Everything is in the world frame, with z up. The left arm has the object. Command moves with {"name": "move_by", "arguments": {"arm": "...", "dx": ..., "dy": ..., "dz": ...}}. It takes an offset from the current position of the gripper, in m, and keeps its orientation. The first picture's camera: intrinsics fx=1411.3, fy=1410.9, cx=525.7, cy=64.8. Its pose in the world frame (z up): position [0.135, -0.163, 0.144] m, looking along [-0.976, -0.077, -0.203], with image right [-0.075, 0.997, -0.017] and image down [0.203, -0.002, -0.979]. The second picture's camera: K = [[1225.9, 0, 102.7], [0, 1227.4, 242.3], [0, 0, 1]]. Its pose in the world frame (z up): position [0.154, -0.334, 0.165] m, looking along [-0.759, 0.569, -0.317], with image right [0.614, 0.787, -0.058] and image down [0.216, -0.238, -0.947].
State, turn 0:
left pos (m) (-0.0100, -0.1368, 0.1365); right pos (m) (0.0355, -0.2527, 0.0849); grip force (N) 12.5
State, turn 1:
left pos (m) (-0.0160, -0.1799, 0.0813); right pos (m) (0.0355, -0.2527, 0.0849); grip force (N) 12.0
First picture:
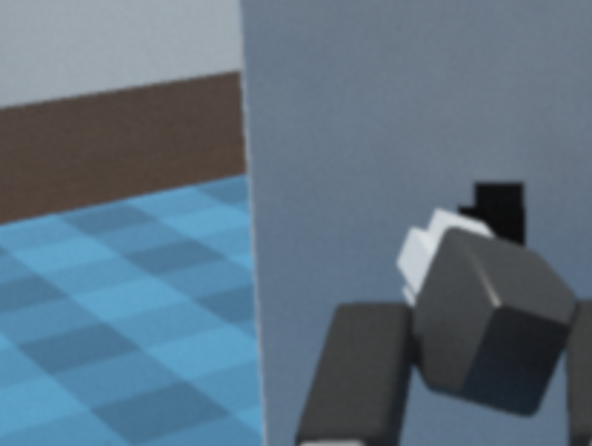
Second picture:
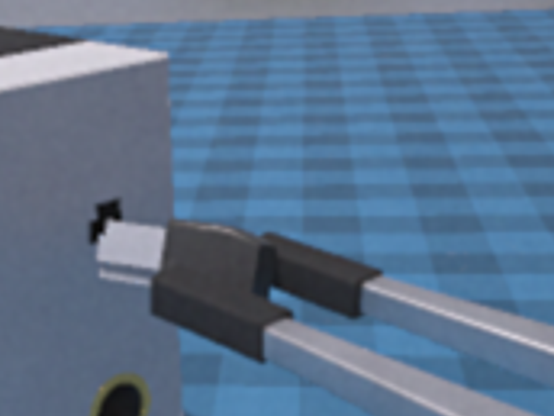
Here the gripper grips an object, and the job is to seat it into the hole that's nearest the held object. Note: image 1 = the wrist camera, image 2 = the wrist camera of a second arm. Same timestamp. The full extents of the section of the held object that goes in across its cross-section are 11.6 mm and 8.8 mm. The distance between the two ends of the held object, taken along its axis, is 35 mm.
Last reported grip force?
12.0 N
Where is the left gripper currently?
(-0.0160, -0.1799, 0.0813)
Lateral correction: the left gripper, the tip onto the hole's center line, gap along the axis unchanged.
{"name": "move_by", "arguments": {"arm": "left", "dx": 0.0000, "dy": 0.0067, "dz": 0.0016}}
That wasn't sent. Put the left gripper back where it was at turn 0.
{"name": "move_by", "arguments": {"arm": "left", "dx": 0.0060, "dy": 0.0431, "dz": 0.0552}}
